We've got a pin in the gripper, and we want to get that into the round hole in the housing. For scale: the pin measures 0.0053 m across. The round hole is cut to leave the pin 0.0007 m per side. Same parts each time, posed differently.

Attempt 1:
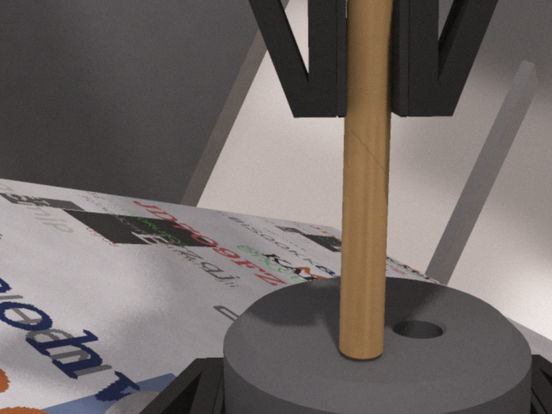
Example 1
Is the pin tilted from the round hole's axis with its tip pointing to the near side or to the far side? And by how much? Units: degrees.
Far side, 2.0°
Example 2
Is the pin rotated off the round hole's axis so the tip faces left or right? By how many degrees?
Left, 1.7°
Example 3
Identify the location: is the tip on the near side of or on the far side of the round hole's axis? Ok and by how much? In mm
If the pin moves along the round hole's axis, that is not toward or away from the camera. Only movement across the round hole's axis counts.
Near side, 8.8 mm
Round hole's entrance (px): (417, 326)
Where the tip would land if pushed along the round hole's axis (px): (360, 353)
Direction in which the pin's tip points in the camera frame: [-0.01, 0.99, 0.15]

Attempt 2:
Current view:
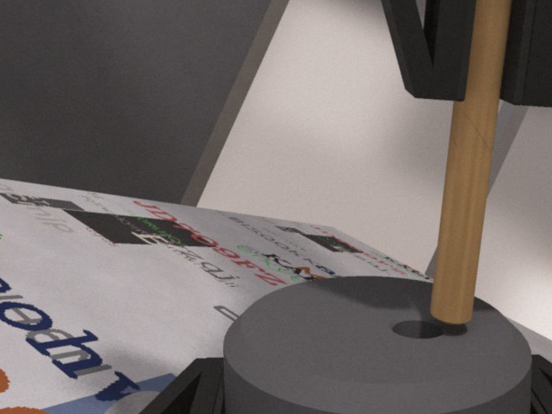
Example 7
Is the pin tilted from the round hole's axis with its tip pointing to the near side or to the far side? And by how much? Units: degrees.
Far side, 4.0°
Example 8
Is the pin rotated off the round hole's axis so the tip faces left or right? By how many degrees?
Left, 5.2°
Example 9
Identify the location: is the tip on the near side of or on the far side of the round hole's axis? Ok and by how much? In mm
Near side, 0.7 mm
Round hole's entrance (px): (417, 326)
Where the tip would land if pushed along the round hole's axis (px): (450, 331)
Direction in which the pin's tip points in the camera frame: [-0.06, 0.98, 0.20]

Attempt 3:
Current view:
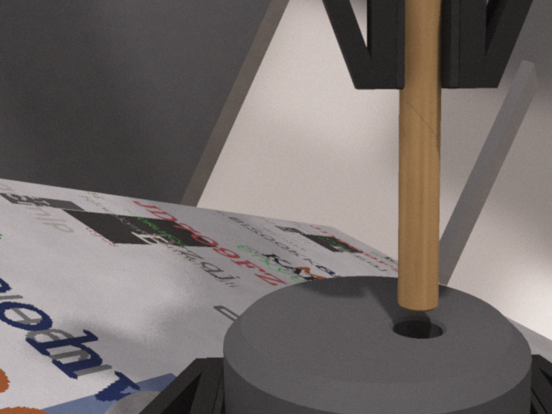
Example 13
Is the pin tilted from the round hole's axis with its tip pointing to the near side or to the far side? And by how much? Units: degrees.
0.0°
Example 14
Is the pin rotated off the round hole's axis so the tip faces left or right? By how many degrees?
0.0°
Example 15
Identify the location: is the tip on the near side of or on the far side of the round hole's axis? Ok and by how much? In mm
0.0 mm
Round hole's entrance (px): (417, 326)
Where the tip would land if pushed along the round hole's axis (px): (417, 326)
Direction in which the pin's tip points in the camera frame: [0.01, 0.99, 0.12]

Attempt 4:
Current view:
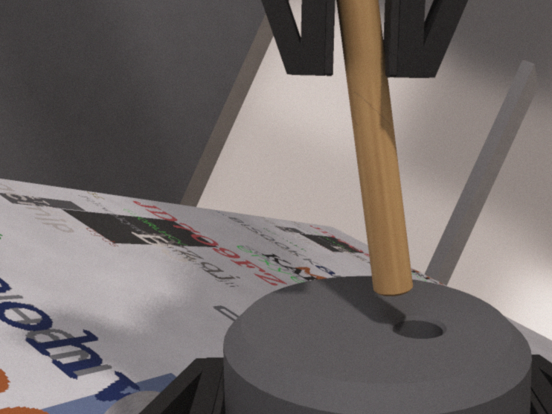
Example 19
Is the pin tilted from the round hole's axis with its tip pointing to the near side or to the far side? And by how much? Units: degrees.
Far side, 1.2°
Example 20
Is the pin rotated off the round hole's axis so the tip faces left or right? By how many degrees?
Right, 7.1°
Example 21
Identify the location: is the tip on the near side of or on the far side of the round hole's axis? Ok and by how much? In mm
Far side, 0.5 mm
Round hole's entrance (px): (417, 326)
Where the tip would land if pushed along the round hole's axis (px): (393, 323)
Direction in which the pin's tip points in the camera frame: [0.14, 0.98, 0.12]

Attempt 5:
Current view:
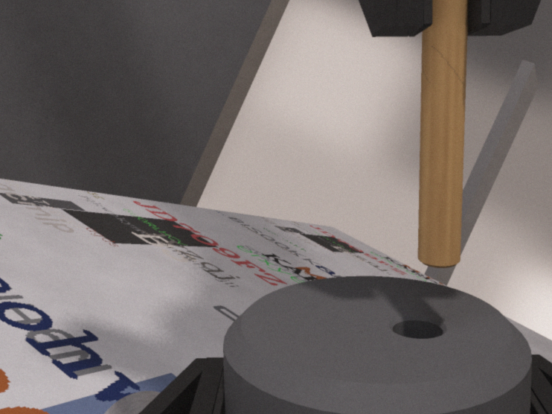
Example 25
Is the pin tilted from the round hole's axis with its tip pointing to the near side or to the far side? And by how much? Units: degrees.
Far side, 3.1°
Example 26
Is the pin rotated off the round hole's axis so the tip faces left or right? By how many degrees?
Left, 0.5°
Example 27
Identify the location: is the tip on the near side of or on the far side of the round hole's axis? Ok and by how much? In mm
Near side, 2.2 mm
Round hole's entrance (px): (417, 326)
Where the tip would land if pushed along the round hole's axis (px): (437, 334)
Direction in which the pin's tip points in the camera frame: [0.01, 0.99, 0.17]

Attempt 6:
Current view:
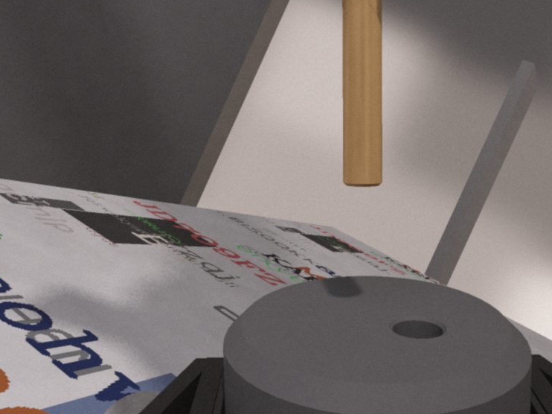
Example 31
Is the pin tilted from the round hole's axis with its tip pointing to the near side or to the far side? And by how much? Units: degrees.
Near side, 4.7°
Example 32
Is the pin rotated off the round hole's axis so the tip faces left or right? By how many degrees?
Right, 0.4°
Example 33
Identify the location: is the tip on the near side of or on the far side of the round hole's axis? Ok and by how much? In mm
Far side, 2.5 mm
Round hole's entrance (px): (417, 326)
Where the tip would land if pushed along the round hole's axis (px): (362, 317)
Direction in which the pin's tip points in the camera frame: [0.01, 1.00, 0.03]

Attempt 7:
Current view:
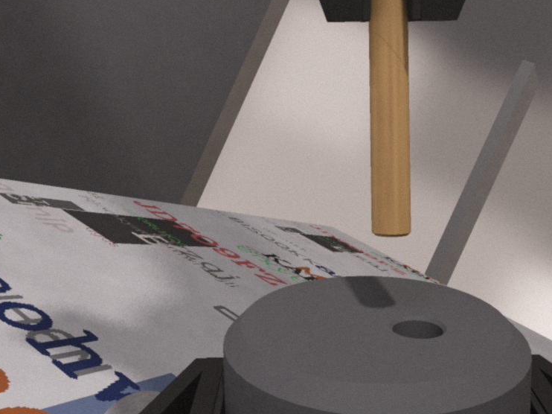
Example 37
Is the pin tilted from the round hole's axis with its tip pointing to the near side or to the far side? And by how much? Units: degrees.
Near side, 6.6°
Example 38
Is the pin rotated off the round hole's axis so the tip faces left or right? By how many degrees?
Right, 1.2°
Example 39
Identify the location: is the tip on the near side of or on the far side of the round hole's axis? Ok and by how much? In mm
Far side, 2.0 mm
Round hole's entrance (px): (417, 326)
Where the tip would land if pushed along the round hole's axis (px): (390, 319)
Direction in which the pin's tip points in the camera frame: [0.01, 1.00, 0.00]

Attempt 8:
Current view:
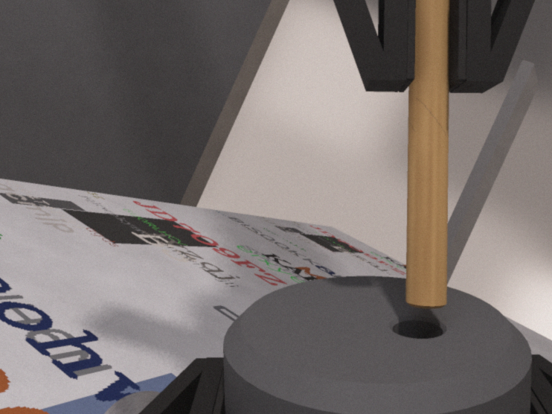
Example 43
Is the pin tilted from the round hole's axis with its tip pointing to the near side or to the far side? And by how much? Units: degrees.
Near side, 9.3°
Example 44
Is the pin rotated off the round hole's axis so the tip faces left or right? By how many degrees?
Left, 0.1°
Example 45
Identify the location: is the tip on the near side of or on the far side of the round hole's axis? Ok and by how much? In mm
Near side, 0.6 mm
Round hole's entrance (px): (417, 326)
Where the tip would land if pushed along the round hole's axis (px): (425, 329)
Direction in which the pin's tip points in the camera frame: [-0.02, 1.00, -0.04]
